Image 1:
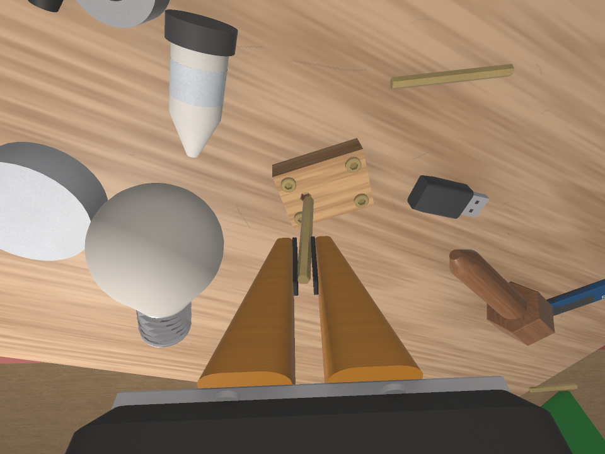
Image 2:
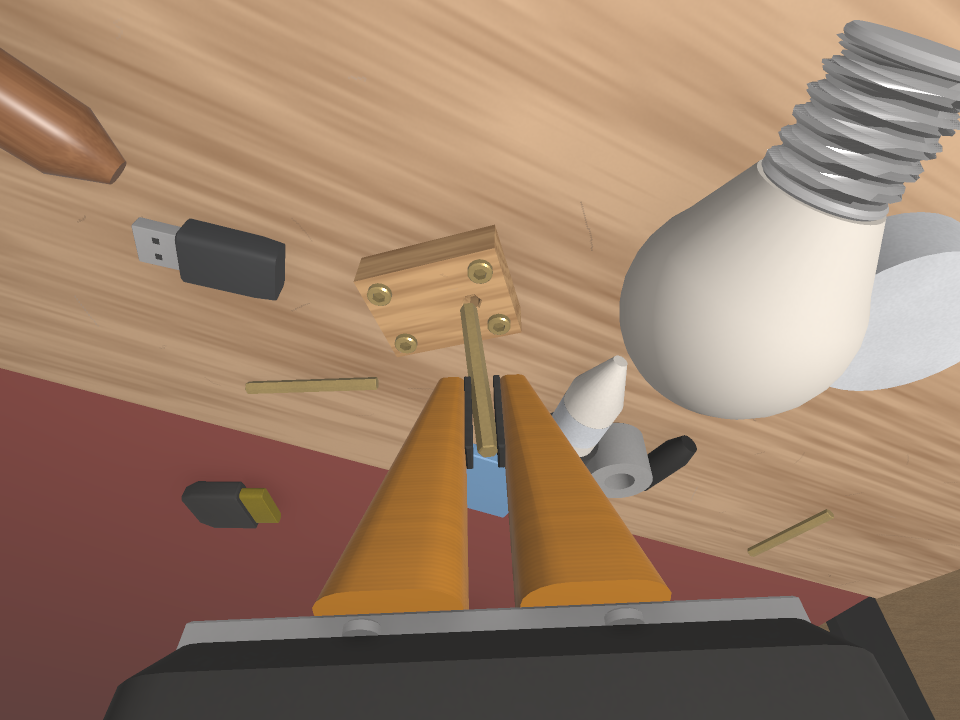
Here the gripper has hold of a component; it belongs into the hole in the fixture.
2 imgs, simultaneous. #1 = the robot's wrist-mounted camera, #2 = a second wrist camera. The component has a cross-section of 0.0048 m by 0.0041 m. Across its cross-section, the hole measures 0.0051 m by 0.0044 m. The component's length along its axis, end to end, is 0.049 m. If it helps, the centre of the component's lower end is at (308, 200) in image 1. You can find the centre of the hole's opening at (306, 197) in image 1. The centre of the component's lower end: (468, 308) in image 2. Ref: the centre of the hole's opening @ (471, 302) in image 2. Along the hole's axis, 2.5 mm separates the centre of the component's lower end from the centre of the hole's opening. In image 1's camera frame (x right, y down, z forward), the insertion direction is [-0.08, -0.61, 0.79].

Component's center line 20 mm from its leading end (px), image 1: (306, 227)
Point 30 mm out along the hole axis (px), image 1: (313, 239)
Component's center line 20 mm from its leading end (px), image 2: (475, 358)
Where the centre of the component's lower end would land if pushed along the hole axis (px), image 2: (468, 302)
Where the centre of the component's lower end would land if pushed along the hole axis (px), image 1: (308, 196)
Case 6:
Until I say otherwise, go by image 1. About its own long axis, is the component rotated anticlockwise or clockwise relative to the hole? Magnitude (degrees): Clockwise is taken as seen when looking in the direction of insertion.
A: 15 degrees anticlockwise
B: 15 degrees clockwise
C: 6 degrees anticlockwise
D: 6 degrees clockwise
B
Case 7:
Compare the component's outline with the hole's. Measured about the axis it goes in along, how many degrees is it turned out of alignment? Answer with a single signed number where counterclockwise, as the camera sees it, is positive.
-15 degrees
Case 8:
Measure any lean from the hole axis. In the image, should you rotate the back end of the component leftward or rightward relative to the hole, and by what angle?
Rightward, 8°
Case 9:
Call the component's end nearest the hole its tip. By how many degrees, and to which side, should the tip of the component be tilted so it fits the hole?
8° to the left
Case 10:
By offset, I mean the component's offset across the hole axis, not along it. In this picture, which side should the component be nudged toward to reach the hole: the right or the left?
It should be nudged toward the left.
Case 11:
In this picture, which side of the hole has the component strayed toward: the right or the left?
It has strayed toward the right.
